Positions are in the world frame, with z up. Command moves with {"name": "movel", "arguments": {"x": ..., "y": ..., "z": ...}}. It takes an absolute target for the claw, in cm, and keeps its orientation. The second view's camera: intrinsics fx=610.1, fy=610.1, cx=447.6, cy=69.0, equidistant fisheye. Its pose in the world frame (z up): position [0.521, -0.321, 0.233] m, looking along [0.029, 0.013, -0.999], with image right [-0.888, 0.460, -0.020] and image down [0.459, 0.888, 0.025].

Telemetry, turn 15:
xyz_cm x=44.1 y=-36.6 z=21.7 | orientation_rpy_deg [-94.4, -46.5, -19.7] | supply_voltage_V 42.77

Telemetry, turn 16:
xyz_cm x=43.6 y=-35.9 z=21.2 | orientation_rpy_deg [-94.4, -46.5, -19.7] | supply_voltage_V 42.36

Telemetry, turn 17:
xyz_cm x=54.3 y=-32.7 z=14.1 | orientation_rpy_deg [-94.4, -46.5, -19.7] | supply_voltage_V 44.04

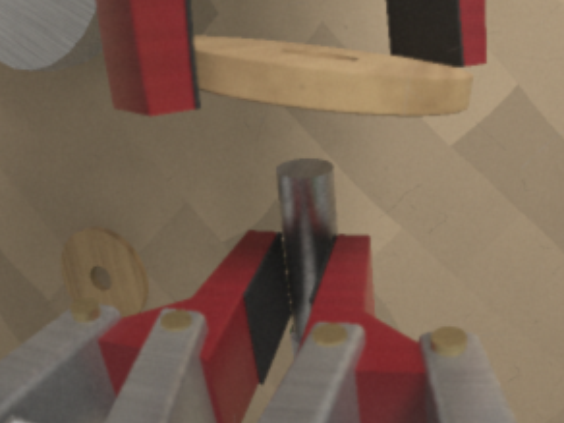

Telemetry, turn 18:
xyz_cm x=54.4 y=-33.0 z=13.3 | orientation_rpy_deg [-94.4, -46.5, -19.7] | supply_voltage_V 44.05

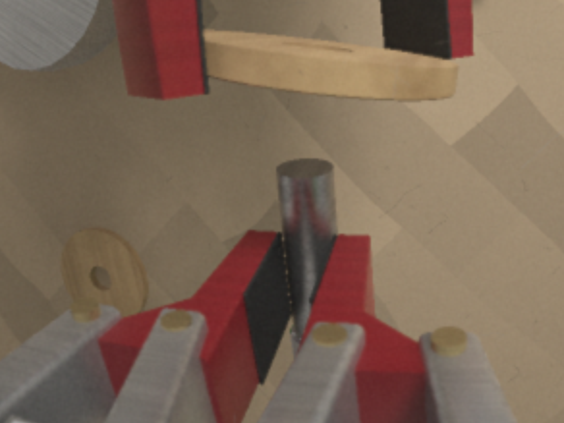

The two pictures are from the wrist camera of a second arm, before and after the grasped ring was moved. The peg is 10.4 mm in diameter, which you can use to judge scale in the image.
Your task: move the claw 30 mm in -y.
{"name": "movel", "arguments": {"x": 54.4, "y": -36.0, "z": 13.3}}

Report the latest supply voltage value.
44.05 V
